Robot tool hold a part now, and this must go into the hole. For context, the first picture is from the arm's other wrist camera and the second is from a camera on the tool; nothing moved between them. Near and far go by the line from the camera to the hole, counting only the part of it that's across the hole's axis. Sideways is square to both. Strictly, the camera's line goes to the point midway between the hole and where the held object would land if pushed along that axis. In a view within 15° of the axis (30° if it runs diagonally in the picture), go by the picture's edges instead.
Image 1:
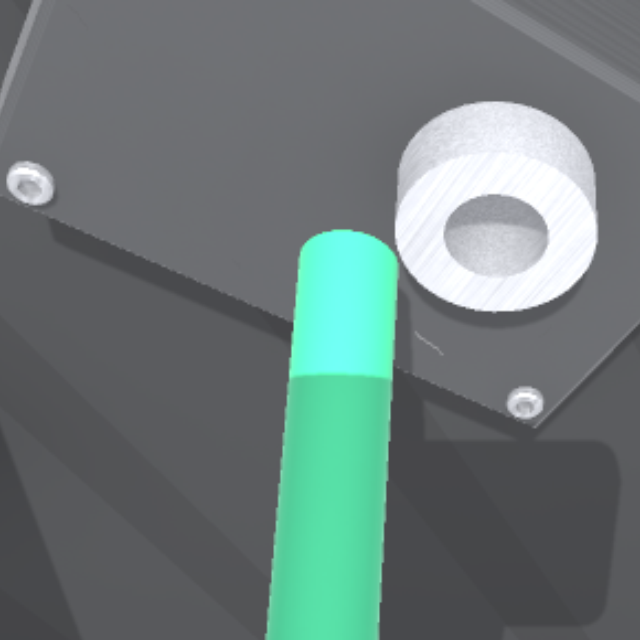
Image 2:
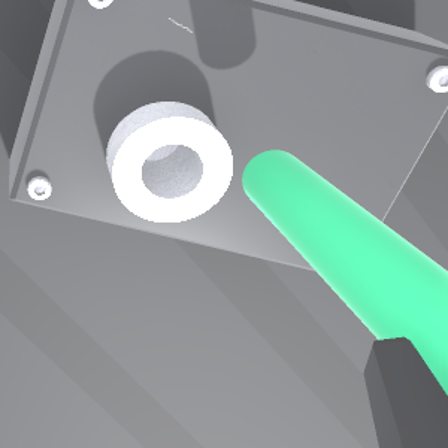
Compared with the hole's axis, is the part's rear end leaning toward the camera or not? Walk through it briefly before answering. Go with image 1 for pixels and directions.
If it were straight, the part would be seen about 43° from end-on
It's seen about 51° from end-on
Its rear end leans 51 - 43 = 8° away from the camera, so its leading end points toward the camera
Answer: No
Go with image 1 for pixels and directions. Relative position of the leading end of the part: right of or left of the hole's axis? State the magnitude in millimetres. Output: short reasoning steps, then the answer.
Leading end at (349, 263), hole at (496, 237)
Gap along the axis ≈ 7.4 mm
Pushed straight in, it lands at (353, 217)
Its miss has a component of 144.1 px left
Scale that way ≈ 8.72 px/mm
Offset = 144.1 / 8.72 = 16.5 mm
Answer: Left, 16.5 mm
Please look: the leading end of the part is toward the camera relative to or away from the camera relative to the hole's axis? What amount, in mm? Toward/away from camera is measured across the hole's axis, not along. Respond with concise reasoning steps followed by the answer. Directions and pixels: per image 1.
Image 1: leading end at (349, 263), hole at (496, 237)
Image 2: leading end at (272, 178), hole at (172, 171)
Let g be the gap along the axis, d the offset away from image 1's camera, and s the offset to the right in image 1
s ≈ -16.5 mm
In image 1 it looks 3.2 mm out along the axis: 0.66 g + 0.74 d + 0.06 s = 3.2
In image 2 it looks 8.6 mm out along the axis: 0.51 g - 0.83 d - 0.24 s = 8.6
Solving: g = 7.5 mm, d = -1.0 mm
Answer: Toward, 1.0 mm
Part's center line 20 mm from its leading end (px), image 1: (338, 416)
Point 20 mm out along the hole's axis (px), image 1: (495, 365)
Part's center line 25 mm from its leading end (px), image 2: (336, 236)
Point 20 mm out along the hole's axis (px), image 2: (200, 226)
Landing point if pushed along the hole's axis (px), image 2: (258, 160)
